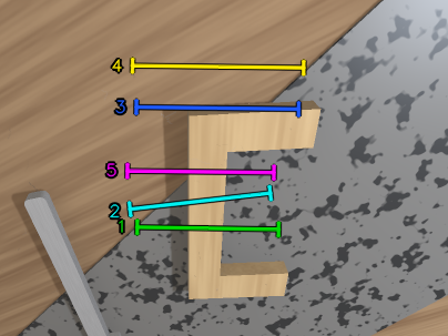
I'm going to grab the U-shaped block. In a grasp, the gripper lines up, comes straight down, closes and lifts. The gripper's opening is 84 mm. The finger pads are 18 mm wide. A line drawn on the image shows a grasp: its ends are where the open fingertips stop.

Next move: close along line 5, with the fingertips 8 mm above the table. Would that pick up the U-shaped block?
Yes
